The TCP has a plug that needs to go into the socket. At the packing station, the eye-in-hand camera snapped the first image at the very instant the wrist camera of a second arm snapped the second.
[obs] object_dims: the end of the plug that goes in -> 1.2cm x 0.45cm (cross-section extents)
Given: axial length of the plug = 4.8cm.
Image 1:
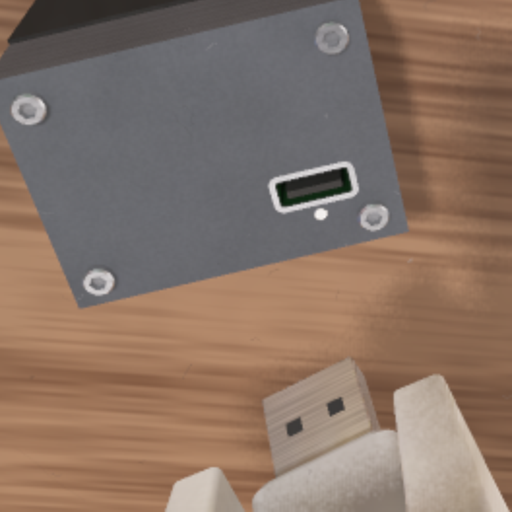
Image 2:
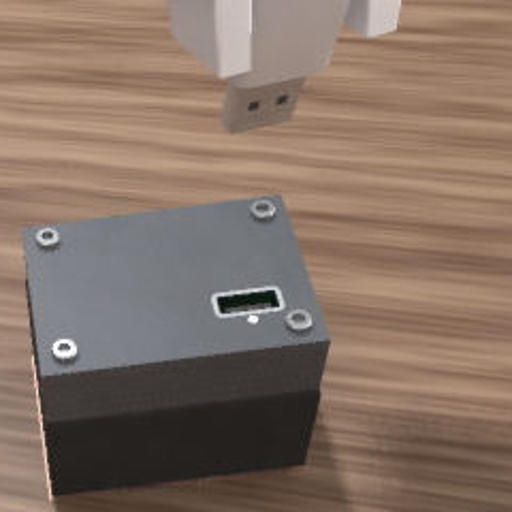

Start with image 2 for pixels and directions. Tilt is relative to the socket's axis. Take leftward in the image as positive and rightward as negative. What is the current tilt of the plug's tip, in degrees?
8°

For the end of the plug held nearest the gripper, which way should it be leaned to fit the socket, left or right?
left

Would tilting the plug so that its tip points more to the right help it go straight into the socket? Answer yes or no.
yes

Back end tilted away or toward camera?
toward

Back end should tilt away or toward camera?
away

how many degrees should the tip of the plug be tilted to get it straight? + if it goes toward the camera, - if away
+5°

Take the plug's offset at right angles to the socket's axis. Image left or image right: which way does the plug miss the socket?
Image left

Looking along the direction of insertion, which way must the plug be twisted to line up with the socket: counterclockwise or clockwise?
clockwise

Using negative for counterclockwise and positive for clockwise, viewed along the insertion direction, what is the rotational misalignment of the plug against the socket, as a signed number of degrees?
-12°

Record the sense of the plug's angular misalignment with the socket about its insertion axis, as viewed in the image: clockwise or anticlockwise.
anticlockwise
